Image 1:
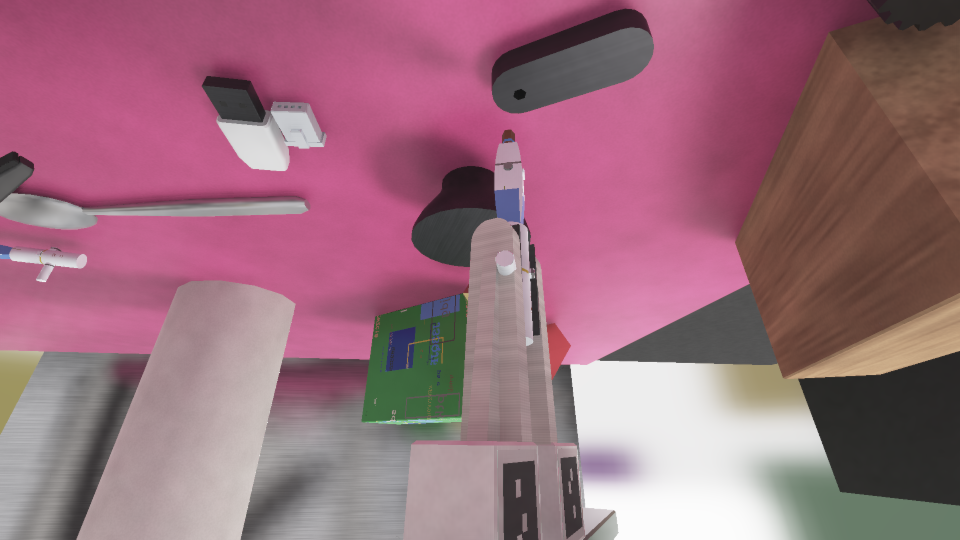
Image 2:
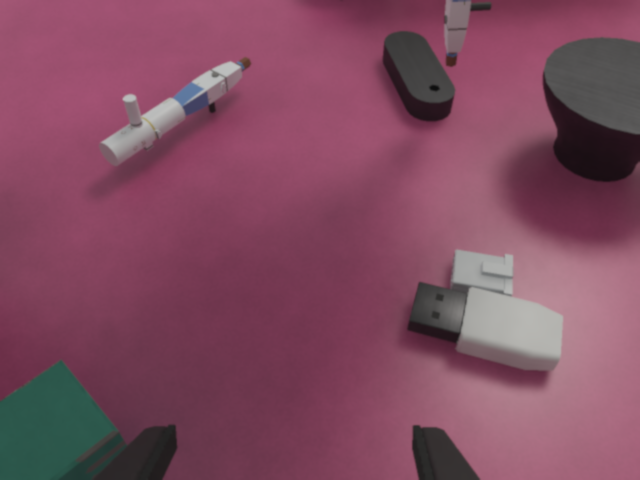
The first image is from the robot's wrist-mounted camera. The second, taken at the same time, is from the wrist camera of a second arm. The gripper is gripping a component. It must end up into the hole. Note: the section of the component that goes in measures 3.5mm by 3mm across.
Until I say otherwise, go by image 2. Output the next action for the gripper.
Tilt the component's back end 3.7° to the right, pivoting on its tip. Twist it 12.0° anticlockwise, as seen from its back end. Shift the component 3.5 mm to the left and 3.1 mm further from the camera. Then push it straight in.
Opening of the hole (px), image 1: (519, 94)
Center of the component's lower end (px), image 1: (508, 133)
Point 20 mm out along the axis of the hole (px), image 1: (523, 148)
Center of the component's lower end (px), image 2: (450, 63)
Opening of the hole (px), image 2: (434, 88)
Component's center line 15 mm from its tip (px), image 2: (456, 18)
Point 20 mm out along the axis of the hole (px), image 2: (444, 32)
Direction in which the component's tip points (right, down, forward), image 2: [0.06, 0.63, 0.77]
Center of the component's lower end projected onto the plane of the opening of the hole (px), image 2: (444, 95)
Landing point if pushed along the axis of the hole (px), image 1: (507, 104)

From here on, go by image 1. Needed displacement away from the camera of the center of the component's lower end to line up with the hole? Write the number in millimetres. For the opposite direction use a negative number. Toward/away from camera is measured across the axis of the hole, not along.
-2.8

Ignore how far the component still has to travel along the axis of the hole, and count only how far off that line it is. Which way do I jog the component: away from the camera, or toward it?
toward
